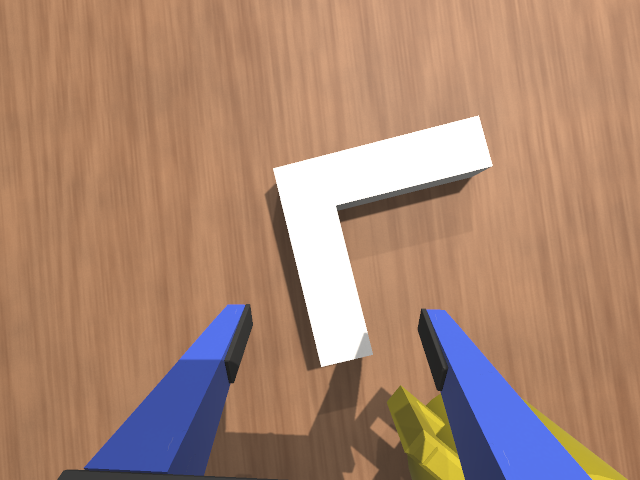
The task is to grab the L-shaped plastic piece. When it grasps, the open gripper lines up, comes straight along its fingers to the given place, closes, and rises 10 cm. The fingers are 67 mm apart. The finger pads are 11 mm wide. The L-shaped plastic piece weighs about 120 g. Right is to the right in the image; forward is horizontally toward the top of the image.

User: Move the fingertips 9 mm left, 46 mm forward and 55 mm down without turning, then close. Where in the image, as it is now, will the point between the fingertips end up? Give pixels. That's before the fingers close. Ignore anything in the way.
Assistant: (318, 217)

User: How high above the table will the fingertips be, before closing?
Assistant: 13 mm

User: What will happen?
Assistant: It's held firmly, and lifts cleanly.
